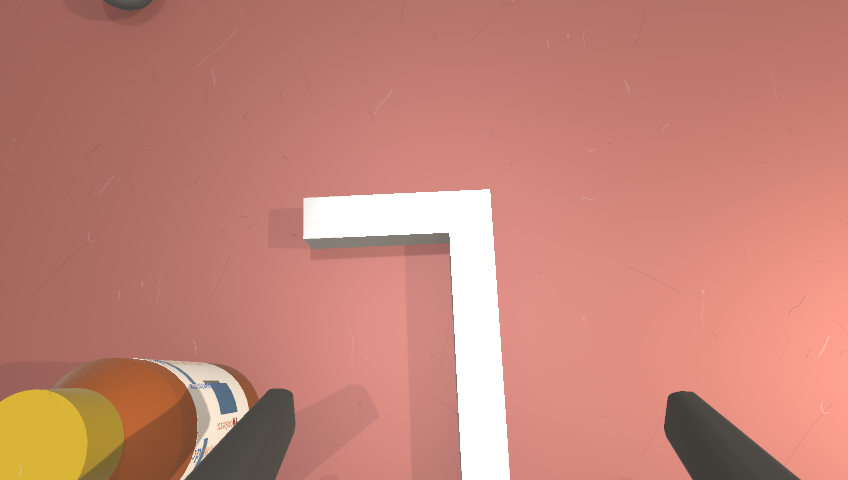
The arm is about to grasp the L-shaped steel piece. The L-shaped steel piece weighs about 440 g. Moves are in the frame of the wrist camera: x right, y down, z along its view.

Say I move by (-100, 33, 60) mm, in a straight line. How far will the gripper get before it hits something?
About 34 mm

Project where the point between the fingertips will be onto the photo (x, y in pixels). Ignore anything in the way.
(187, 452)

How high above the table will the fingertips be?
25 mm

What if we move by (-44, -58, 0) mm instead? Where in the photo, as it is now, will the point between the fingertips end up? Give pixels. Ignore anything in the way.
(309, 187)

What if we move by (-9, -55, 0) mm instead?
(444, 200)
